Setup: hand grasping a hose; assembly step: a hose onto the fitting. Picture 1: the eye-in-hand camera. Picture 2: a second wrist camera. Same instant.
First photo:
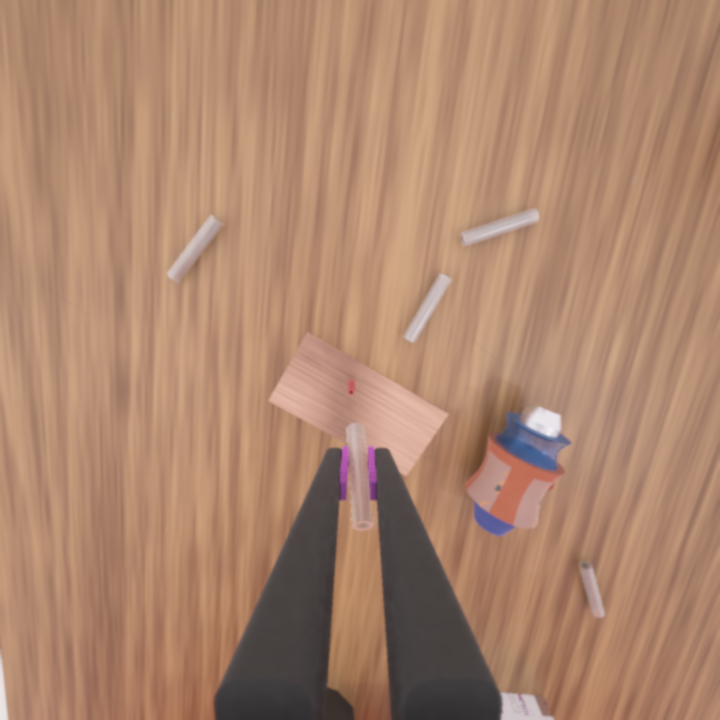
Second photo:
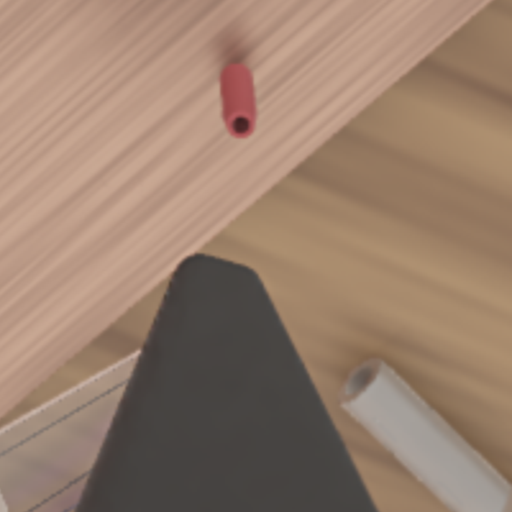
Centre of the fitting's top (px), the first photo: [351, 392]
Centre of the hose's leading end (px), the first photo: [355, 427]
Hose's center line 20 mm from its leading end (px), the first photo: [358, 469]
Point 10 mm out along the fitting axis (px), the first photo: [350, 398]
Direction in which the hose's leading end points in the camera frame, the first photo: [-0.07, -0.69, 0.72]
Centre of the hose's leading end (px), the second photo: [251, 337]
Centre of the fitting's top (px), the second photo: [240, 125]
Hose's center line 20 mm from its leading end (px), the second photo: [131, 410]
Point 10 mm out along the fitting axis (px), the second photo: [243, 154]
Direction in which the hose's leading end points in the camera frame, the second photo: [0.52, -0.10, 0.85]
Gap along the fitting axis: 0.0505 m
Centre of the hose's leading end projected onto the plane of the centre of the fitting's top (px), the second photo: [234, 146]
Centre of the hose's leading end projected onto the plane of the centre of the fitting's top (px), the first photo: [356, 392]

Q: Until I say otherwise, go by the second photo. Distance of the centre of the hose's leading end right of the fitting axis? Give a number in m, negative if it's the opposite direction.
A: -0.0009

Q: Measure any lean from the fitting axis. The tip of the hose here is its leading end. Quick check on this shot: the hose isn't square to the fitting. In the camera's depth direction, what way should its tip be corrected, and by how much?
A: Toward the camera, 9.0°

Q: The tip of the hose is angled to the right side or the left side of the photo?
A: It is angled to the right side.

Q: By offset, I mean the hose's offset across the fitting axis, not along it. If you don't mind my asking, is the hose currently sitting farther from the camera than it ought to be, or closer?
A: farther

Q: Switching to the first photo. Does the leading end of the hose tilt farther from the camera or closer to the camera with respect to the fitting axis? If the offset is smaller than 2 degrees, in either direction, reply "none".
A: Closer

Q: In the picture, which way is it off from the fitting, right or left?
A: right
